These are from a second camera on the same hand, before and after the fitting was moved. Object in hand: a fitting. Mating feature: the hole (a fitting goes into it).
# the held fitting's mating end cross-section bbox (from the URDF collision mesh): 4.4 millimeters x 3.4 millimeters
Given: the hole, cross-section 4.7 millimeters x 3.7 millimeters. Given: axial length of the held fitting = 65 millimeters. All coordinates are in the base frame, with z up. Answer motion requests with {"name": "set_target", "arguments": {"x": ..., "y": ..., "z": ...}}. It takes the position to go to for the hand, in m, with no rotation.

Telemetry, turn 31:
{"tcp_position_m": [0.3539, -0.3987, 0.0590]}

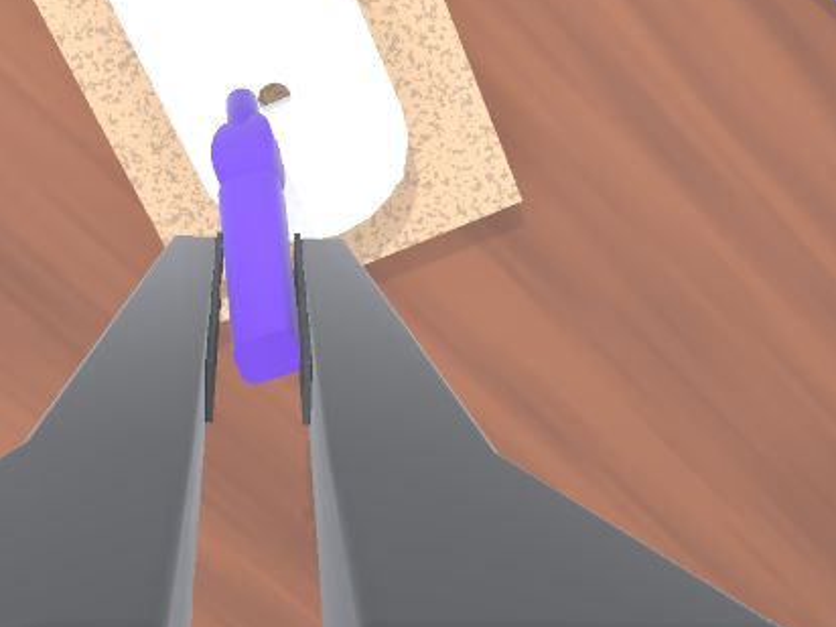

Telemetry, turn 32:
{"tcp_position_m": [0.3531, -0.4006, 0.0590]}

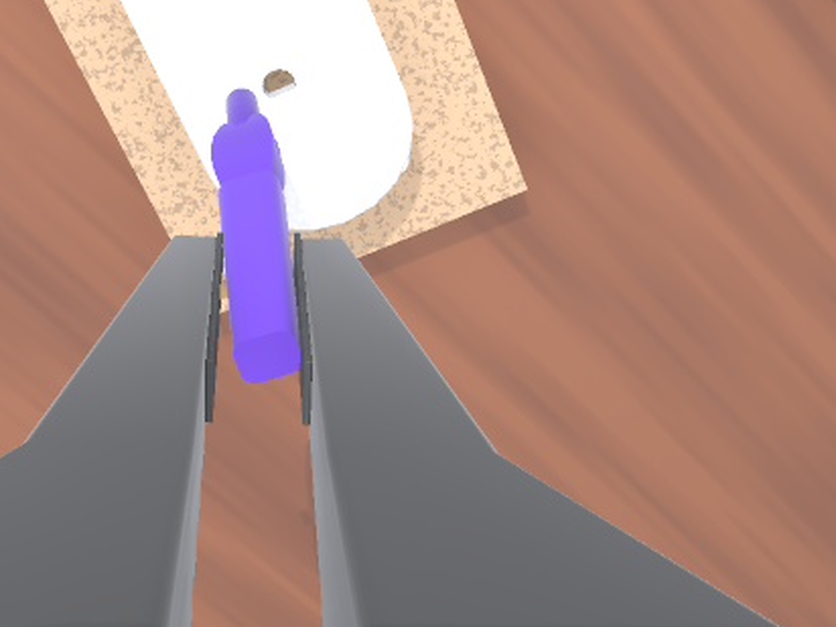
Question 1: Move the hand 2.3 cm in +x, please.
{"name": "set_target", "arguments": {"x": 0.3761, "y": -0.4006, "z": 0.0590}}
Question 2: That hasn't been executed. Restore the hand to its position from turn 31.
{"name": "set_target", "arguments": {"x": 0.3539, "y": -0.3987, "z": 0.0590}}
